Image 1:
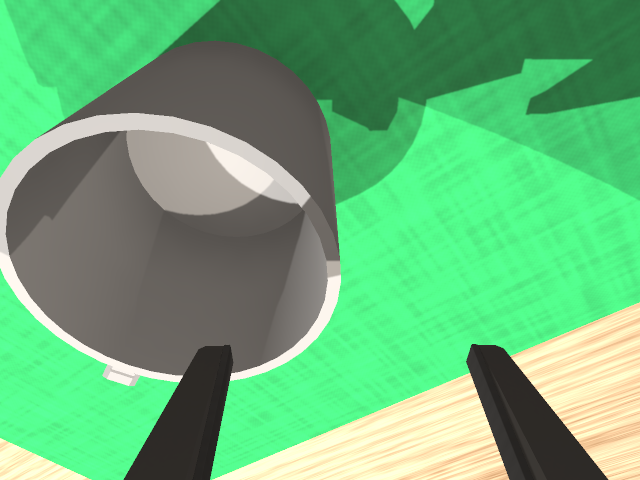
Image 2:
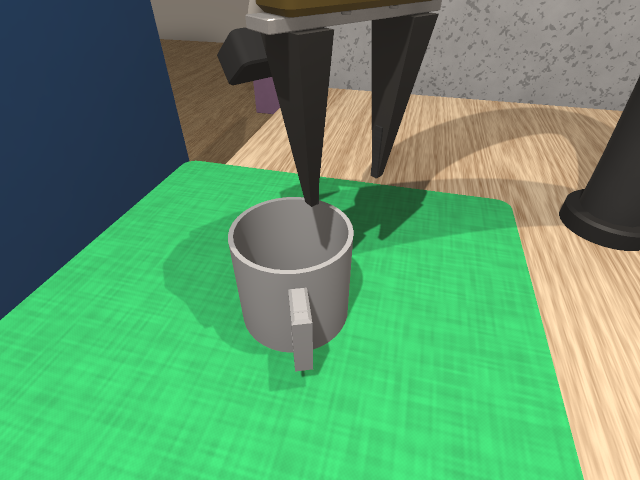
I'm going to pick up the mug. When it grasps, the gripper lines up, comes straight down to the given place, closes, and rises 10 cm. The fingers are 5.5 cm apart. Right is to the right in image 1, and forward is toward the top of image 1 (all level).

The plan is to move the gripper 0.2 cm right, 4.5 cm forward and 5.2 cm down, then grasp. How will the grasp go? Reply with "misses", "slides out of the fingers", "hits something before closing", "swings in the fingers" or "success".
hits something before closing

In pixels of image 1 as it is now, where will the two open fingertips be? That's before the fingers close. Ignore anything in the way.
(252, 93) and (452, 94)

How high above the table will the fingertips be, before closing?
5.0 cm

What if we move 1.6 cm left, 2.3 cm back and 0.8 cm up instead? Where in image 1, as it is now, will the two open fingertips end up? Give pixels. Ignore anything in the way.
(171, 441) and (394, 440)

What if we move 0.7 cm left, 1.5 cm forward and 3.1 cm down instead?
(220, 225) and (421, 225)

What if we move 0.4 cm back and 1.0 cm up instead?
(227, 400) and (477, 399)
